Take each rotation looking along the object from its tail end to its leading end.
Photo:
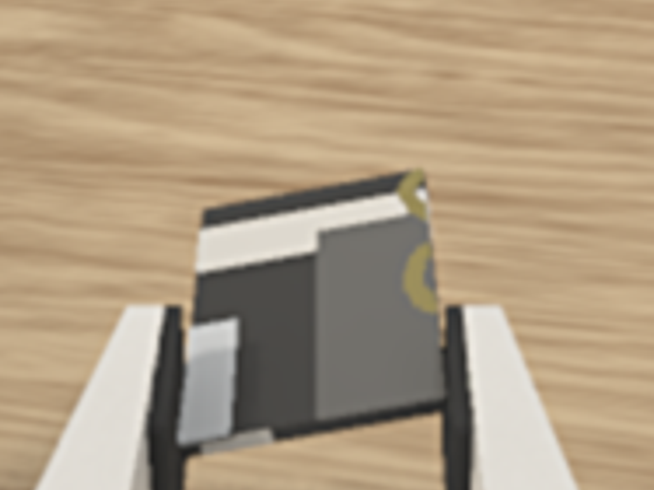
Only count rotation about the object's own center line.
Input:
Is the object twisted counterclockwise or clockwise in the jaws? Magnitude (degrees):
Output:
12° counterclockwise
